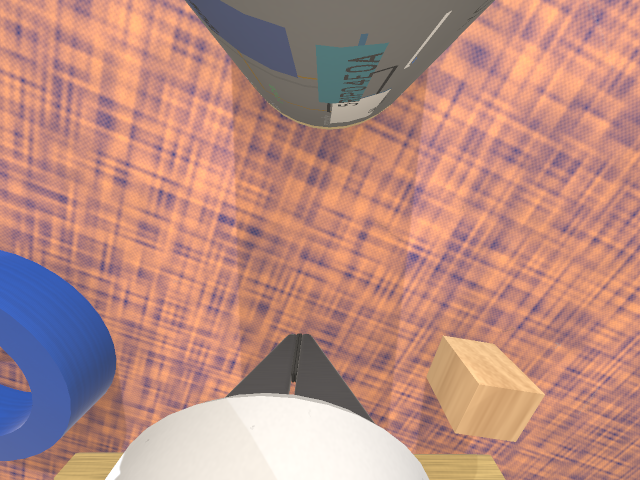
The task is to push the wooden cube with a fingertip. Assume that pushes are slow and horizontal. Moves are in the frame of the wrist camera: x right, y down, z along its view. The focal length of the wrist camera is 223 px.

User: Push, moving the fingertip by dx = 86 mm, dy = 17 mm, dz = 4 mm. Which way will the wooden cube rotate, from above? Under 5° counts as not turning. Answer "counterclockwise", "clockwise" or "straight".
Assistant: clockwise
